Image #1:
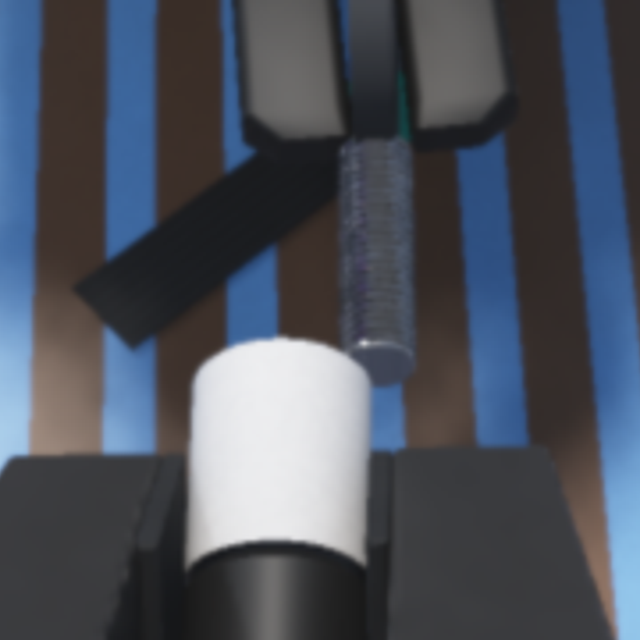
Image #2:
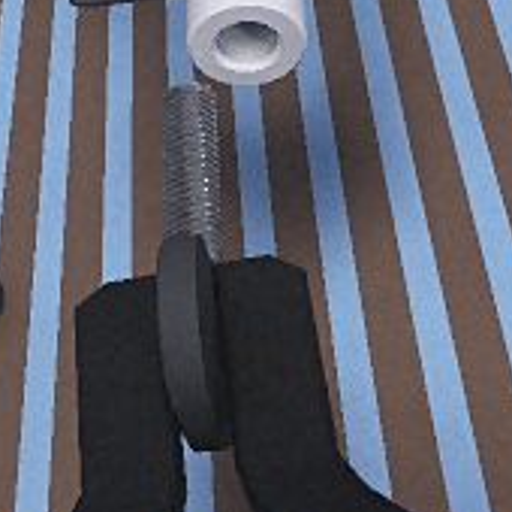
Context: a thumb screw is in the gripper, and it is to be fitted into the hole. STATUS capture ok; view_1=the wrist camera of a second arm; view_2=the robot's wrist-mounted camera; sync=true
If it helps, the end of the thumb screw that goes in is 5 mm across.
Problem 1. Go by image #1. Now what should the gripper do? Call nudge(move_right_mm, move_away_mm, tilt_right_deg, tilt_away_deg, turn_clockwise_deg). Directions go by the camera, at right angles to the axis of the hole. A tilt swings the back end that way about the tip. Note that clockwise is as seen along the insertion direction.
nudge(-5.9, -2.4, 0, -5, 0)
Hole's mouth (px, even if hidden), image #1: (283, 384)
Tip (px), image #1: (377, 367)
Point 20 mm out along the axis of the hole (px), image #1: (290, 127)
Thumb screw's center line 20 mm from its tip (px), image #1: (376, 132)
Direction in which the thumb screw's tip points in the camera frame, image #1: [0.02, 0.76, -0.65]
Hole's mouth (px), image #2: (247, 46)
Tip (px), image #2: (188, 97)
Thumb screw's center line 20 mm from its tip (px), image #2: (195, 291)
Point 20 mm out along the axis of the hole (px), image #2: (255, 226)
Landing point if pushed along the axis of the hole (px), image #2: (188, 74)
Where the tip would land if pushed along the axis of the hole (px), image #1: (377, 404)
